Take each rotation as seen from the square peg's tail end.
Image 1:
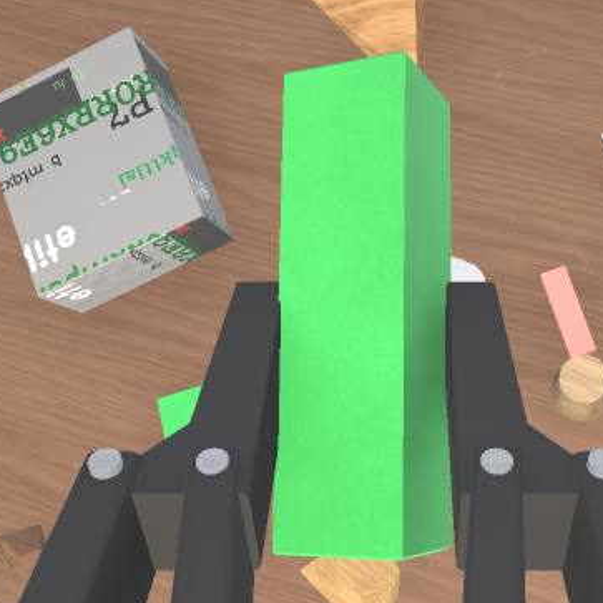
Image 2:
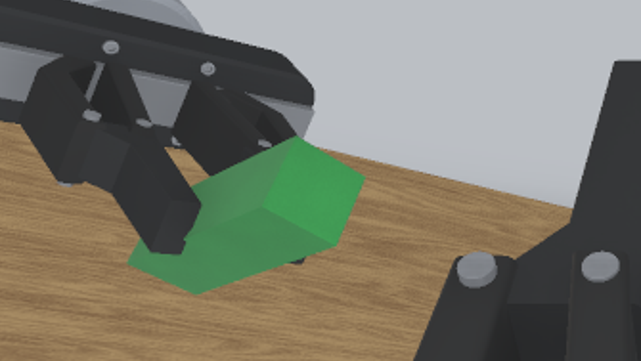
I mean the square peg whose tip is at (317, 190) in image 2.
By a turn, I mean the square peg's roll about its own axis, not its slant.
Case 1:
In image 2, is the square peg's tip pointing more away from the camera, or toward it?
Toward
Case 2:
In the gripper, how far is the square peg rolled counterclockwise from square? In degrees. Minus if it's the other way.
22.3
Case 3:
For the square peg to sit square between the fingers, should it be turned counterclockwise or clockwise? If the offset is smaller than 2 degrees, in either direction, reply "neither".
Clockwise
